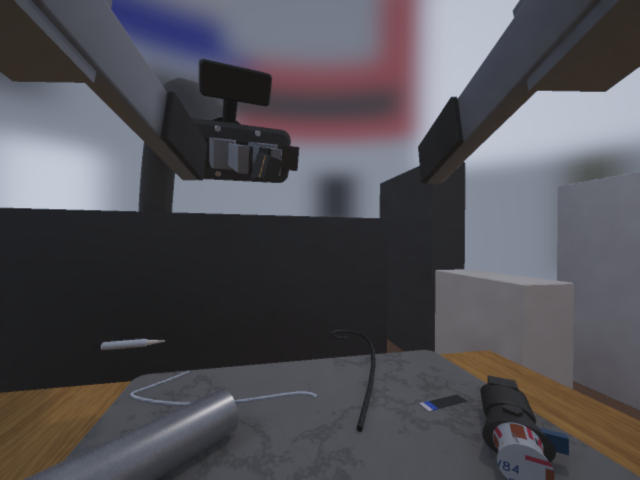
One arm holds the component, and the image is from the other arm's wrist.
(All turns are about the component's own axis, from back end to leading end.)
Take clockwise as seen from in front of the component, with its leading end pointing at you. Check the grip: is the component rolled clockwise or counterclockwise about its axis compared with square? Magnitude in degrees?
Clockwise, 14.3 deg
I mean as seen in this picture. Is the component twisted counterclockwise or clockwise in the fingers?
Clockwise
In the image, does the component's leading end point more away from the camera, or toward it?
Toward
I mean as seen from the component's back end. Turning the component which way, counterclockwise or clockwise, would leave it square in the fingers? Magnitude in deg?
Clockwise, 14.3 deg
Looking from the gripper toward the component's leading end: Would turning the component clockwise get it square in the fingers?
Yes
